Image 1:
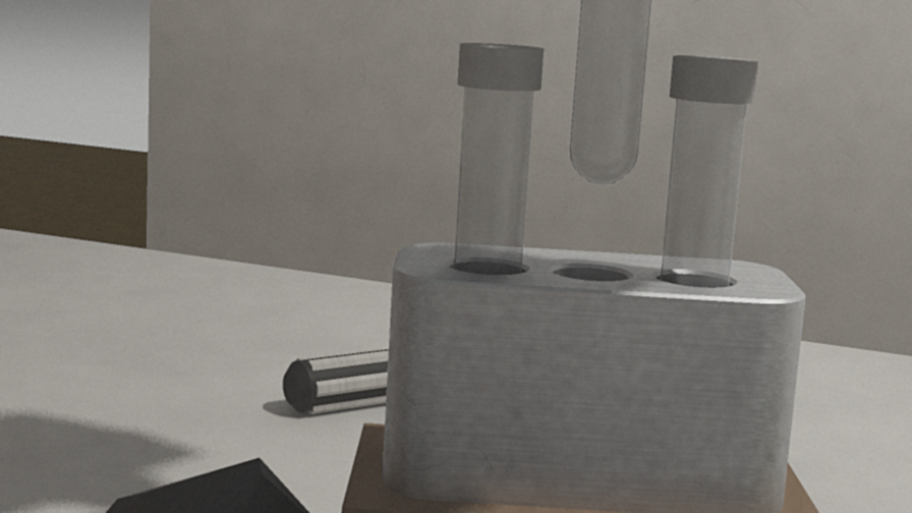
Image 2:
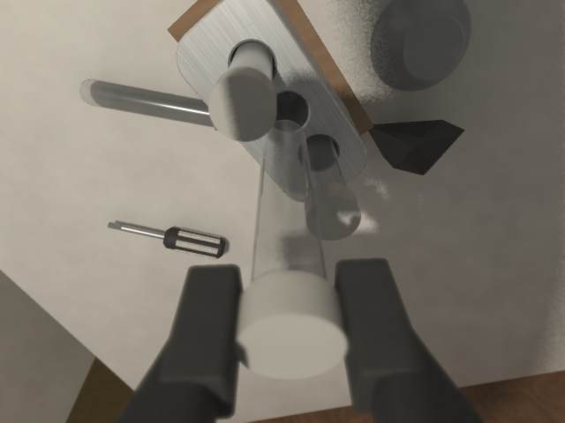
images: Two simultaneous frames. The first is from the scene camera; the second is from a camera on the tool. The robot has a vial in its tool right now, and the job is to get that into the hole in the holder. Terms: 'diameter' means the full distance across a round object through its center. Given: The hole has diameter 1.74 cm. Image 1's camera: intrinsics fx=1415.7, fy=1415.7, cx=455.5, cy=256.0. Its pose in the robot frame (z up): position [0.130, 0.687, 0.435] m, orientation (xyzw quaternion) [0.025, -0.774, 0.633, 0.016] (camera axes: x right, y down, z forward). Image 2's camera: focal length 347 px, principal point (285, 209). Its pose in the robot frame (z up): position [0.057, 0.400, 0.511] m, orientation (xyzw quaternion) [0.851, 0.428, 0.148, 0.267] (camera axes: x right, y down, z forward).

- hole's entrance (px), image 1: (591, 272)
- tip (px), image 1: (601, 184)
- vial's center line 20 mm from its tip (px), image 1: (608, 95)
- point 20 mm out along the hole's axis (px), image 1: (598, 184)
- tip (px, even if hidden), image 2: (284, 133)
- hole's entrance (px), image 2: (288, 113)
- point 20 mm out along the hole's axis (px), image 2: (289, 132)
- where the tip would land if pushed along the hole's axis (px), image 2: (283, 114)
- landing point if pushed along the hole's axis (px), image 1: (594, 270)

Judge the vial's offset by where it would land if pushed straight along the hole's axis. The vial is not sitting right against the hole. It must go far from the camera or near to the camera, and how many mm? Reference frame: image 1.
Near to the camera, by 2.0 mm.

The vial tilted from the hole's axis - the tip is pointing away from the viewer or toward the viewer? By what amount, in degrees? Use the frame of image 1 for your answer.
0°

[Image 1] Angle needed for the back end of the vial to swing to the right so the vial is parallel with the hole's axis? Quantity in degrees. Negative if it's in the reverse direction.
0
